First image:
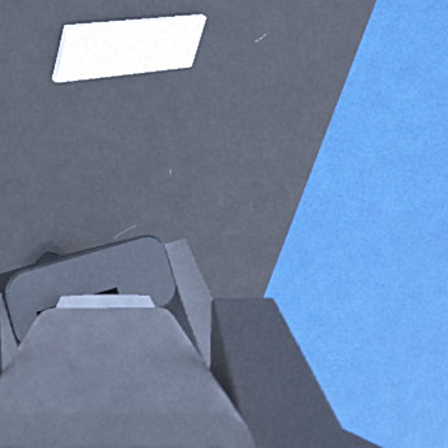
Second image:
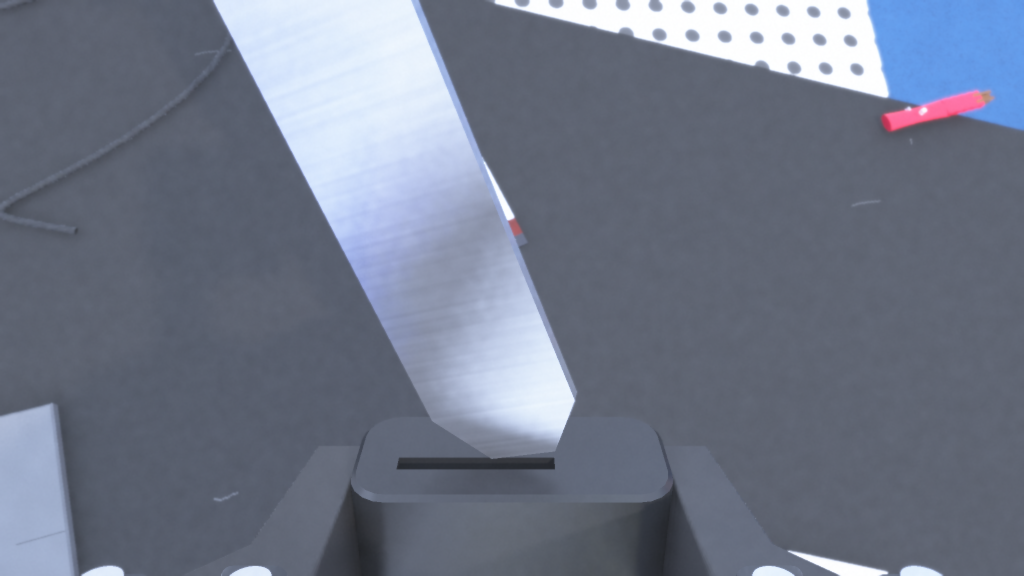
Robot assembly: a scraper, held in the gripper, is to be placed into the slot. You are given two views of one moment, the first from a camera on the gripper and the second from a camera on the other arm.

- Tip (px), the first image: [105, 296]
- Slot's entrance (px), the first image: [78, 304]
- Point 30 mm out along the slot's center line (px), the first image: [122, 300]
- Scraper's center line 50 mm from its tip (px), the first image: [105, 319]
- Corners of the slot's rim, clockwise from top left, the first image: [36, 311], [116, 286], [119, 297], [38, 322]
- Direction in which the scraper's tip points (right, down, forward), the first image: [0.01, 0.14, 0.99]
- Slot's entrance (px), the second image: [476, 463]
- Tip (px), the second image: [523, 453]
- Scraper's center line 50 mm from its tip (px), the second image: [360, 101]
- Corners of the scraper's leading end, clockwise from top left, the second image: [493, 454], [556, 446], [555, 451], [491, 458]
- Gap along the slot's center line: 1.8 mm
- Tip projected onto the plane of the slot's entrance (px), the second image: [523, 463]
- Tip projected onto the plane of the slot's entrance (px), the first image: [102, 297]

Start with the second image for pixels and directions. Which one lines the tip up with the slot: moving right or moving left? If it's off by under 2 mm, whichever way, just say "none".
Left

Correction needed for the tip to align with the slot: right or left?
Left

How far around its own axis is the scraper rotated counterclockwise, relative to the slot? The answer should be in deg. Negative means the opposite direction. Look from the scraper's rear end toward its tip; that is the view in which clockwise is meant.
-15

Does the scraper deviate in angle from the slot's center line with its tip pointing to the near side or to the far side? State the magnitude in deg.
Far side, 1 deg

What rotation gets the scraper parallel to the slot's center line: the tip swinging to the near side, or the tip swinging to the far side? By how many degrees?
Near side, 1 deg

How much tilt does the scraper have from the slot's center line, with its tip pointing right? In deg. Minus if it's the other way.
21

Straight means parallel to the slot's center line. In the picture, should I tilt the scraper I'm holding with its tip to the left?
Yes
